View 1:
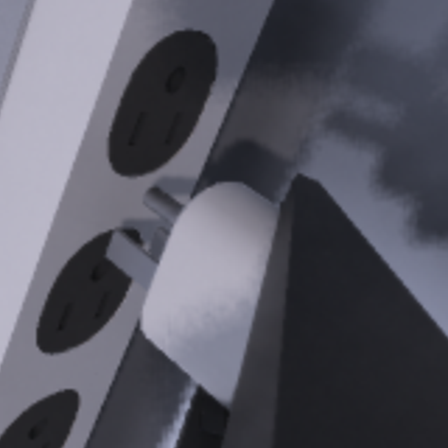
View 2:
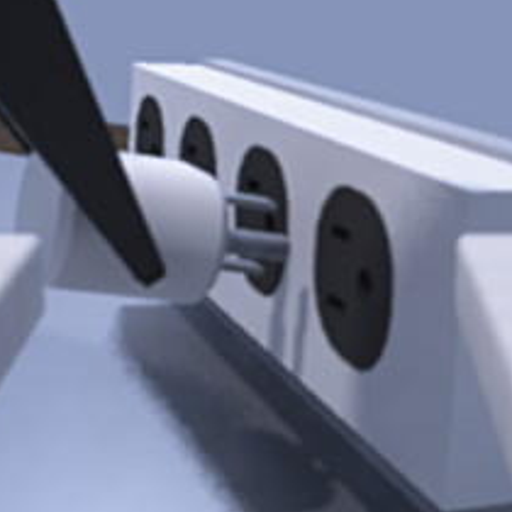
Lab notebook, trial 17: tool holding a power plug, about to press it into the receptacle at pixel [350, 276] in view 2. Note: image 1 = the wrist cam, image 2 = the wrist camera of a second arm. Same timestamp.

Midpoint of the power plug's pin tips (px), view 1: (141, 219)
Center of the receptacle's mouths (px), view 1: (165, 106)
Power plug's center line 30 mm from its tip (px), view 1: (238, 295)
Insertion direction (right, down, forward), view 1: [-0.78, -0.51, 0.36]
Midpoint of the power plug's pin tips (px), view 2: (274, 242)
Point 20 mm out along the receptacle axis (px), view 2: (240, 281)
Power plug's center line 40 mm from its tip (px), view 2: (69, 214)
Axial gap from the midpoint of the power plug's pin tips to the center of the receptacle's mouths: 0.5 cm
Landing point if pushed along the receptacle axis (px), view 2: (298, 241)
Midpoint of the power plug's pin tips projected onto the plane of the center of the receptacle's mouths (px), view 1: (124, 207)
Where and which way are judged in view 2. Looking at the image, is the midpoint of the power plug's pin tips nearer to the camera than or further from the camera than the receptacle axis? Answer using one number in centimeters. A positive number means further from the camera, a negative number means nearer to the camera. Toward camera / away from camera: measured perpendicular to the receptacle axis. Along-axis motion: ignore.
2.3
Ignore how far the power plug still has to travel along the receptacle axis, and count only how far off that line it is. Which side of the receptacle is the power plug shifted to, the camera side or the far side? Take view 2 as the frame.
The far side, 23 mm.
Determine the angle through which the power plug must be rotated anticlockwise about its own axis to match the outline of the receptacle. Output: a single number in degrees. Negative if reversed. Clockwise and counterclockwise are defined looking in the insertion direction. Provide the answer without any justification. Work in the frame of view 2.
-1
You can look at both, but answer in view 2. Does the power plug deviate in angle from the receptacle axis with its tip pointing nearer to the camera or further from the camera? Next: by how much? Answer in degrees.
Further, 4°
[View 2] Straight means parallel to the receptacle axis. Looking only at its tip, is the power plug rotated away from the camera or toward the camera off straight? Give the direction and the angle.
Away from the camera, 4°
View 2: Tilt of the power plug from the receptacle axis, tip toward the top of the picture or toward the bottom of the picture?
Down
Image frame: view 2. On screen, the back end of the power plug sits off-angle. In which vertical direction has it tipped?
Up
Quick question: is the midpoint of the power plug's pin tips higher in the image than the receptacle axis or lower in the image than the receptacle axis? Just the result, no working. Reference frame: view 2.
Higher
